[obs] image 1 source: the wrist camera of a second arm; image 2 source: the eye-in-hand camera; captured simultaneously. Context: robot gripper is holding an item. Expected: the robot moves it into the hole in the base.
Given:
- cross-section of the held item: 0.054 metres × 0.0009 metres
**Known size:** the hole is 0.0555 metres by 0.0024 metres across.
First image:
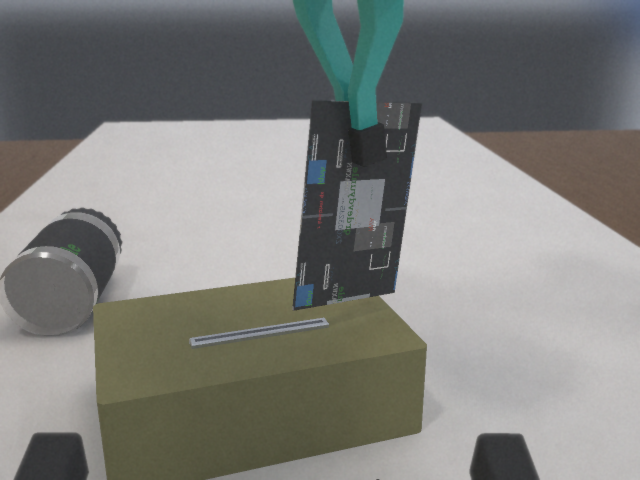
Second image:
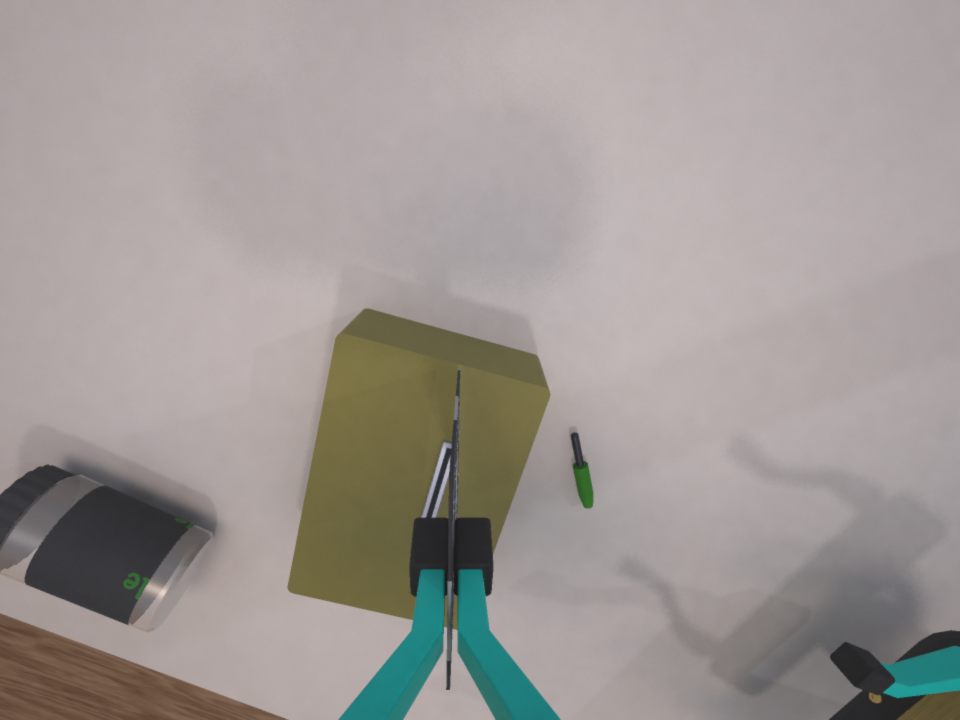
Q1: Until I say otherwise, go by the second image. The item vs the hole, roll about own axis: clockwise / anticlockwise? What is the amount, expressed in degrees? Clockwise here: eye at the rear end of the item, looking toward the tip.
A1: 14° anticlockwise
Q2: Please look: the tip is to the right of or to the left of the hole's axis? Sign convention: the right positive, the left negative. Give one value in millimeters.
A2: 6.5
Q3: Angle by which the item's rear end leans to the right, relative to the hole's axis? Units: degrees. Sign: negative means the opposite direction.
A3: 1
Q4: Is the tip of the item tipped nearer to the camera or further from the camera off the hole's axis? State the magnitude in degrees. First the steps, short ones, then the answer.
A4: If it were straight, the item would be seen about 28° from end-on
It's seen about 22° from end-on
Its rear end leans 28 - 22 = 6° nearer to the camera, so its tip points further from the camera
Final answer: 6° further
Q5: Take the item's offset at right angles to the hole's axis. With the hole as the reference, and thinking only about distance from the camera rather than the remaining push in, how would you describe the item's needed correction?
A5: Further from the camera
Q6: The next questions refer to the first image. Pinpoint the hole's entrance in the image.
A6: (260, 330)
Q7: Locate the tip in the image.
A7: (345, 301)
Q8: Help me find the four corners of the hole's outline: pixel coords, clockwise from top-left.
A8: (194, 339), (321, 319), (323, 322), (195, 341)
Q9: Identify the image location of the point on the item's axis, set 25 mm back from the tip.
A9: (352, 247)
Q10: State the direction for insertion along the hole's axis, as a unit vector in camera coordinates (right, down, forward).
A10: [0.00, 0.94, 0.34]
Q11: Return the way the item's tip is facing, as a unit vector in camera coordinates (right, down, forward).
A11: [-0.10, 0.95, 0.31]
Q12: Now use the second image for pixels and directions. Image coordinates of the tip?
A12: (458, 437)
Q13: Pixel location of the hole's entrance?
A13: (432, 503)
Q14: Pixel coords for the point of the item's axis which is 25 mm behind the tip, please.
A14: (456, 465)
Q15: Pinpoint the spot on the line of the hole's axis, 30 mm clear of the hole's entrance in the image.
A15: (425, 552)
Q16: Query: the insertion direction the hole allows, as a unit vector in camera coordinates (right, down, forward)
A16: [0.01, -0.34, 0.94]
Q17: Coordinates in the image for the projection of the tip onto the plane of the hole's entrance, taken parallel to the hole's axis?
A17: (459, 427)
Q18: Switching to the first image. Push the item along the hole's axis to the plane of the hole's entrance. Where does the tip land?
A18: (345, 318)
